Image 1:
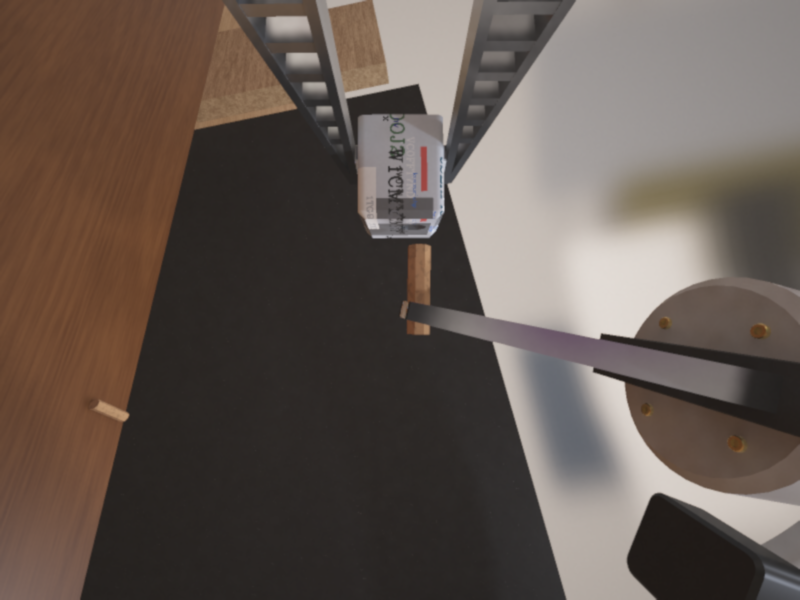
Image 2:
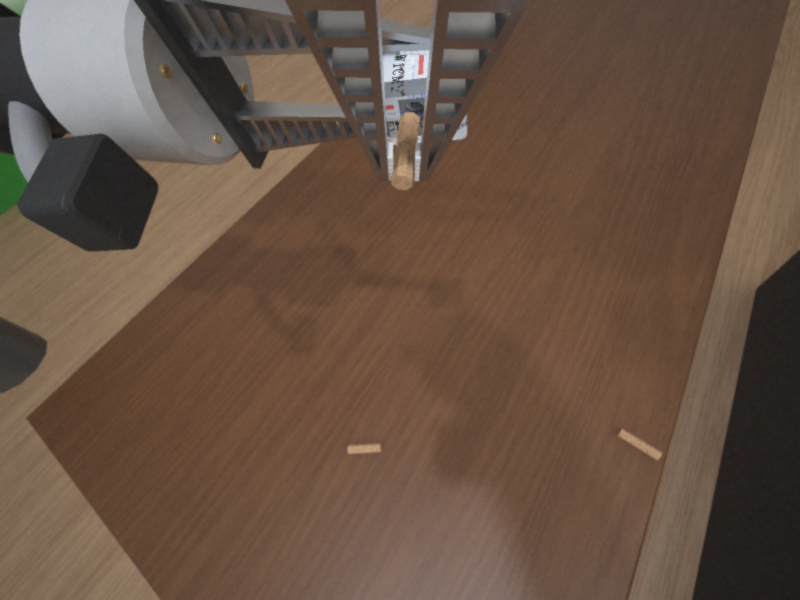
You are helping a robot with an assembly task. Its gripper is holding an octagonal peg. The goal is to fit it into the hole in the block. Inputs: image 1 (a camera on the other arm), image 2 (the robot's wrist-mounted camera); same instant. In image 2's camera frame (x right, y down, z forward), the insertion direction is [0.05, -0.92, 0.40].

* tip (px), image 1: (419, 246)
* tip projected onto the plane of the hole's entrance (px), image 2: (410, 107)
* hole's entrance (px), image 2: (414, 111)
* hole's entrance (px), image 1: (413, 227)
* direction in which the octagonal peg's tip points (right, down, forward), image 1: [0.02, -1.00, 0.08]
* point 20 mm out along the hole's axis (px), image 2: (412, 151)

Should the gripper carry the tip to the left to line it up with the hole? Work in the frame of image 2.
no

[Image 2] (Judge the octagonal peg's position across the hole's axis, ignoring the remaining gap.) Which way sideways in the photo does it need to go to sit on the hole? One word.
right
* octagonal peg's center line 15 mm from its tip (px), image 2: (405, 152)

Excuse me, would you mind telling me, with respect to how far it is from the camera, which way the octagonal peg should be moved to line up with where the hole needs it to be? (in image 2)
Farther from the camera

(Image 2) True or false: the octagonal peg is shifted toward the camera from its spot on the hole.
True
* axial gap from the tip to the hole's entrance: 6.6 mm

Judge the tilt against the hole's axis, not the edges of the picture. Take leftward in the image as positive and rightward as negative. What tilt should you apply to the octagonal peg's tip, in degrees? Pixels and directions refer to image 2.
3.1°

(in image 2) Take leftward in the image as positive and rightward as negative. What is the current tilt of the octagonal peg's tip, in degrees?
-3.1°
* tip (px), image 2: (409, 120)
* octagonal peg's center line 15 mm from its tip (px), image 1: (418, 292)
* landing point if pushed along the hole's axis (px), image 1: (419, 226)
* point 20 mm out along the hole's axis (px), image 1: (413, 288)
